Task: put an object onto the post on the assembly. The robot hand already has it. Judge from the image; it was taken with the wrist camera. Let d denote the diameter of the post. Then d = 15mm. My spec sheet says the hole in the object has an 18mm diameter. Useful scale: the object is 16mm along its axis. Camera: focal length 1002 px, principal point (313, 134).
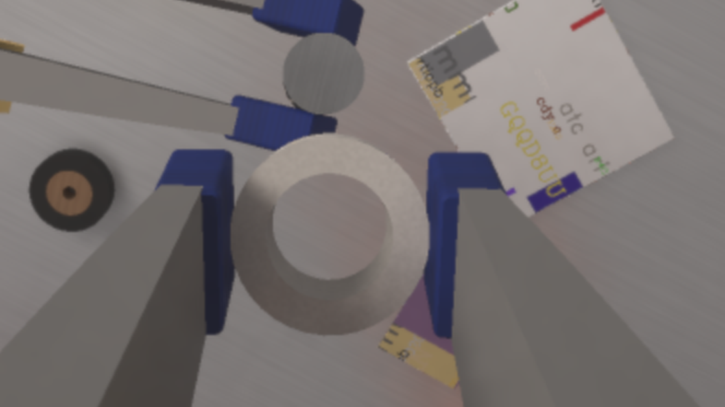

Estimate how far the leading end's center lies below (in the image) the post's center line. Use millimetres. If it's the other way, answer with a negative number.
+24.2
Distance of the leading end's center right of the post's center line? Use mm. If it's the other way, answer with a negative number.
+0.3
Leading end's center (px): (329, 222)
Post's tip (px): (323, 73)
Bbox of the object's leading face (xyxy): [240, 134, 418, 311]
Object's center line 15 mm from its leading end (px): (329, 235)
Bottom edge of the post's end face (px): (323, 114)
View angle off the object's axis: 6.9 degrees
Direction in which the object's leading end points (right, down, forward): [0.02, -0.03, 1.00]
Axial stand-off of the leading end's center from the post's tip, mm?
Can't tell exactly from nearly end-on: probably 16 to 35 mm. A look from the side would settle it.
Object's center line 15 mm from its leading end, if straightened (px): (332, 235)
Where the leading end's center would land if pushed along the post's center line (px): (325, 205)
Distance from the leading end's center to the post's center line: 24.2 mm
